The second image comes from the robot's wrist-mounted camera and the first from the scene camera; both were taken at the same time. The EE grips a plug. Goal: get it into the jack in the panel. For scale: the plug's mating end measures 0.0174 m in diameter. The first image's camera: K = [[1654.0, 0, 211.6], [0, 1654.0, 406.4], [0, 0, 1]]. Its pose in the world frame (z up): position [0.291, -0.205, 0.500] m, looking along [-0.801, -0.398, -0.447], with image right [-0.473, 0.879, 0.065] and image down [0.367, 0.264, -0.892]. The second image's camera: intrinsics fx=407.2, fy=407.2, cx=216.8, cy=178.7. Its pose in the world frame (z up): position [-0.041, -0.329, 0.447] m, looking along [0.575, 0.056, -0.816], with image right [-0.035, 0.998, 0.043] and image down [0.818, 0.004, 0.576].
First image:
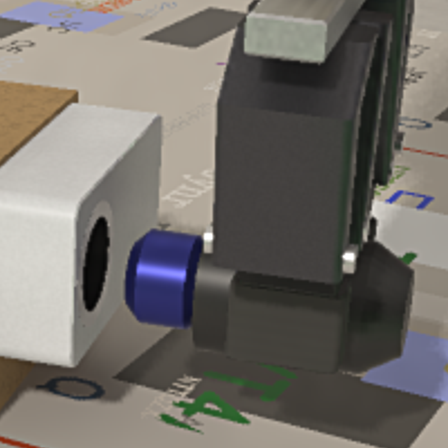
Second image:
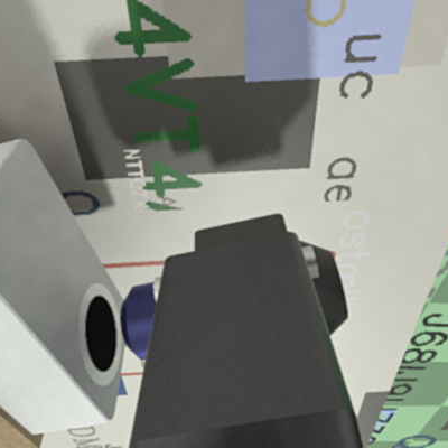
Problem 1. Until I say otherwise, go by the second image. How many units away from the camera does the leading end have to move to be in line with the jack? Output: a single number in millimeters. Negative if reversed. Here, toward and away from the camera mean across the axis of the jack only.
-0.5
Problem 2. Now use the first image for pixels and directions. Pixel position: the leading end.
(133,273)
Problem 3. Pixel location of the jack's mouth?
(95,264)
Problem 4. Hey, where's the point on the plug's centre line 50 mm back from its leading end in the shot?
(404,313)
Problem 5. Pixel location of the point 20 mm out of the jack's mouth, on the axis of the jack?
(201,279)
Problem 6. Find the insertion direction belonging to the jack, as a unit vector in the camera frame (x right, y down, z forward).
[-0.97, -0.15, 0.17]
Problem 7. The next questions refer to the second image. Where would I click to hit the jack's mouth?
(102,332)
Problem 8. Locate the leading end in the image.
(130,323)
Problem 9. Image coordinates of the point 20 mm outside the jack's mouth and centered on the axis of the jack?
(181,317)
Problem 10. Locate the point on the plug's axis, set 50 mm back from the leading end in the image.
(335,284)
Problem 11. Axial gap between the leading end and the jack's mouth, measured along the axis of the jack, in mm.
7.1 mm
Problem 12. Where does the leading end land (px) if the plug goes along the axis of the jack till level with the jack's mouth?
(102,328)
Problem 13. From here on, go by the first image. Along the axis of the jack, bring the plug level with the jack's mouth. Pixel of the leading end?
(95,268)
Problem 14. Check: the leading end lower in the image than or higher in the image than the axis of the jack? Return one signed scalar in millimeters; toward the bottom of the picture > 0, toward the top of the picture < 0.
0.8
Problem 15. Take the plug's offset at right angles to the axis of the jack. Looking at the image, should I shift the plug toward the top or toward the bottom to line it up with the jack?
Shift it toward the top of the image.
